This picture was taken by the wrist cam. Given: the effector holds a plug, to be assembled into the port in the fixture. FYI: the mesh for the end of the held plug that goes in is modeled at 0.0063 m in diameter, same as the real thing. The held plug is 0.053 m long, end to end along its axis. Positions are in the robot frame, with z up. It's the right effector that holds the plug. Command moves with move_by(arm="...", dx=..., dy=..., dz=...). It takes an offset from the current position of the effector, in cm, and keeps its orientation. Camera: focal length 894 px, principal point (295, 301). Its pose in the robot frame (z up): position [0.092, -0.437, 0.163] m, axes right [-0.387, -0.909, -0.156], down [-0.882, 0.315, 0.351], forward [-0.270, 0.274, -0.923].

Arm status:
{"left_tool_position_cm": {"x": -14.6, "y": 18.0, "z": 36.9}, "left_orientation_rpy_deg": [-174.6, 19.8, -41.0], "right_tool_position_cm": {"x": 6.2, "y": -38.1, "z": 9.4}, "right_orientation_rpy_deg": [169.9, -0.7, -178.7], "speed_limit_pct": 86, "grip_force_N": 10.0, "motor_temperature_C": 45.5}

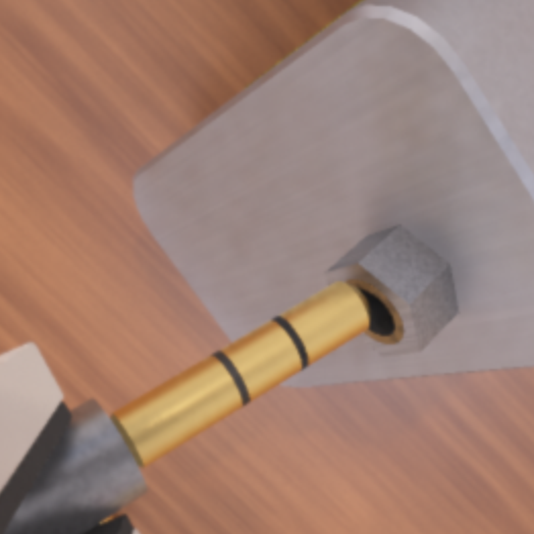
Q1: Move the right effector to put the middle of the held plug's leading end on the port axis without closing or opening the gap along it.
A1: move_by(arm="right", dx=-0.3, dy=0.1, dz=-0.1)
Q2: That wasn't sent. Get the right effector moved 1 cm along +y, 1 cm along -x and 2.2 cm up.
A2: move_by(arm="right", dx=-1.0, dy=1.0, dz=2.2)
